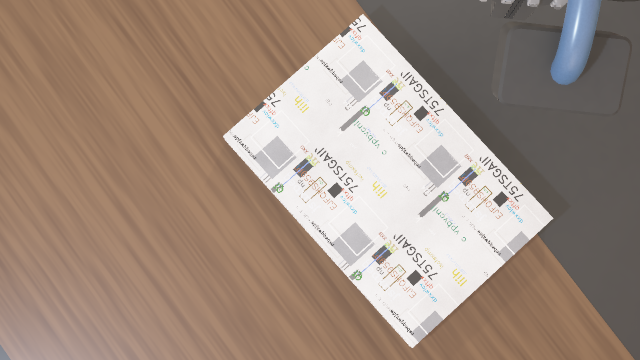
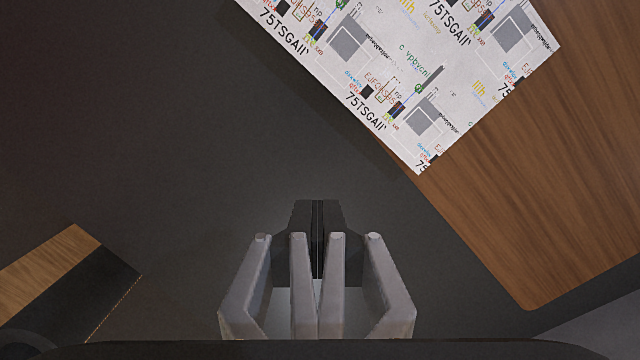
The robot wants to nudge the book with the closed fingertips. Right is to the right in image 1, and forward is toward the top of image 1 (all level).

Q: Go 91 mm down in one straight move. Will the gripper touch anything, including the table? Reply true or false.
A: false
